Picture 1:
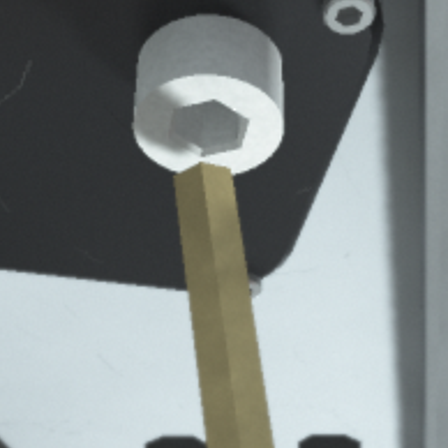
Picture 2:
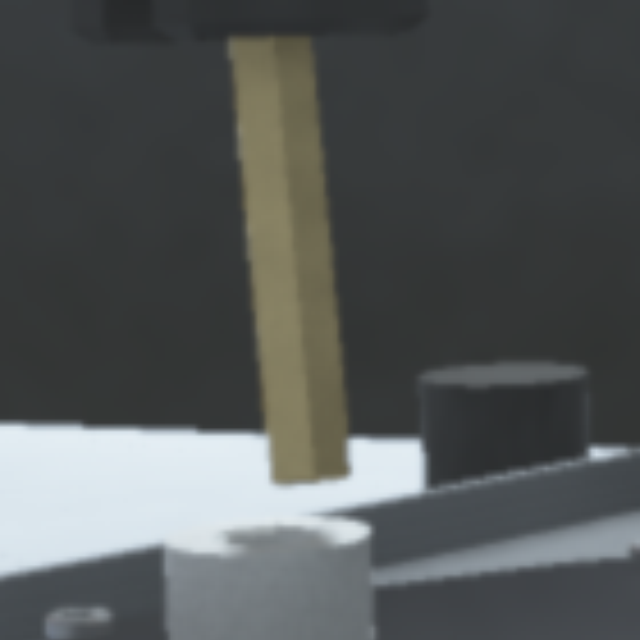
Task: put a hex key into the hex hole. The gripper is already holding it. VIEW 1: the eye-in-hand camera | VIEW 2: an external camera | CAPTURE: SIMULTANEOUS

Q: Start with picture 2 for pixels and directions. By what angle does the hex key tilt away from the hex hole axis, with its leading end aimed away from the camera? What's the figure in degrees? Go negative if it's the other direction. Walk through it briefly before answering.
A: If it were straight, the hex key would be seen about 81° from end-on
It's seen about 88° from end-on
Its tail end leans 88 - 81 = 7° away from the camera, so its leading end points toward the camera
Final answer: -7
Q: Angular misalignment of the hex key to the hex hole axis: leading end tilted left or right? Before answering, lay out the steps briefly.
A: Leading end at (311, 483)
30 mm back along its center line: (275, 99)
If it were straight, that would be at (295, 96)
The difference has a component of 19.6 px left
At about 12.84 px/mm, that's 19.6 / 12.84 = 1.5 mm
Its tail end leans asin(1.5 / 30) = 3° that way, so its leading end points right
Final answer: Right
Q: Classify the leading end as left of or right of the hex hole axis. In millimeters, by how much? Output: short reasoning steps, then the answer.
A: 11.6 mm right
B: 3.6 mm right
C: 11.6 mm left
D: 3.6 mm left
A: Leading end at (311, 483), hex hole at (267, 535)
Gap along the axis ≈ 3.6 mm
Pushed straight in, it lands at (313, 529)
Its miss has a component of 46.3 px right
Scale that way ≈ 12.99 px/mm
Offset = 46.3 / 12.99 = 3.6 mm
Final answer: B
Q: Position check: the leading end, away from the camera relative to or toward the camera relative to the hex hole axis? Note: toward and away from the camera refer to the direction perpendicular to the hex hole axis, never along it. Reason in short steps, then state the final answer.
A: Picture 2: leading end at (311, 483), hex hole at (267, 535)
Picture 1: leading end at (203, 179), hex hole at (208, 129)
Let g be the gap along the axis, d the offset away from picture 2's camera, and s the offset to the right in picture 2
s ≈ 3.6 mm
In picture 2 it looks 3.8 mm out along the axis: 0.98 g + 0.17 d = 3.8
In picture 1 it looks -0.4 mm across the axis (right is positive): 0.87 d - 0.48 s = -0.4
Solving: g = 3.6 mm, d = 1.5 mm
Final answer: Away
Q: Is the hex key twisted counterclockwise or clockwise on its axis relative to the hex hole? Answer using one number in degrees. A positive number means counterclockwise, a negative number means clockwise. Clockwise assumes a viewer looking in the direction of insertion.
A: +14
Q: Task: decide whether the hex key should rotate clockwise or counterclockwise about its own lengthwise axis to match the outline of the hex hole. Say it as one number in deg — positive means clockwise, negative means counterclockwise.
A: +14
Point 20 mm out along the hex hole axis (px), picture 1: (203, 288)
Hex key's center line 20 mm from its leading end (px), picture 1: (225, 342)
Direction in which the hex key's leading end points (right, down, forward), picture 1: [-0.11, -0.86, 0.50]
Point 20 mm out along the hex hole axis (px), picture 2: (256, 275)
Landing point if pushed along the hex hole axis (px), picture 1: (203, 153)
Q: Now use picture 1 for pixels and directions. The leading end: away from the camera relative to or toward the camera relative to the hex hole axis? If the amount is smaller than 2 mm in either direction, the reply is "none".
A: Away
